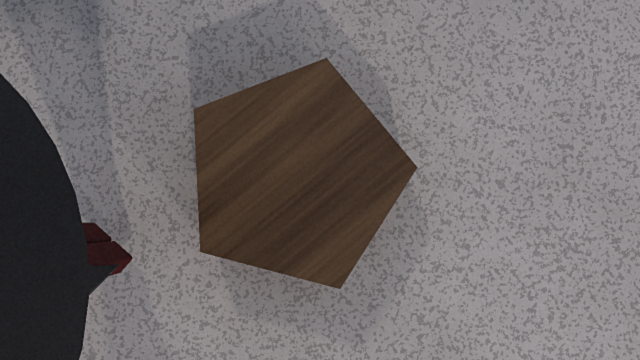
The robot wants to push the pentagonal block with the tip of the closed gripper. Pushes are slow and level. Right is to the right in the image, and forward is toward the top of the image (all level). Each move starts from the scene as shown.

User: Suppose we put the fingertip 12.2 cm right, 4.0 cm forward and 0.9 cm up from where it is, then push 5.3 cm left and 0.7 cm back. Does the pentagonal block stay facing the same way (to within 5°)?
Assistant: No.

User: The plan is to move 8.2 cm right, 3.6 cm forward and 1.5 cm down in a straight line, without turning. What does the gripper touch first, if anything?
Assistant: The pentagonal block

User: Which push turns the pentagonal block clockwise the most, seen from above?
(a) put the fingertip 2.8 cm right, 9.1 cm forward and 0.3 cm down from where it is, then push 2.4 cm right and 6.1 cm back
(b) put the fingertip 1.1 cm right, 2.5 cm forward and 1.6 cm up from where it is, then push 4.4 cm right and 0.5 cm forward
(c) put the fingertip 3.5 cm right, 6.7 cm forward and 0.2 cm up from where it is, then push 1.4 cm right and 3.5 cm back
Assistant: (b)

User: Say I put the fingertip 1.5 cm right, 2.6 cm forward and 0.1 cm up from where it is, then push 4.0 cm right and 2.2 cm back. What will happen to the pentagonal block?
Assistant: It slides, and turns counterclockwise by about 40° (seen from above).
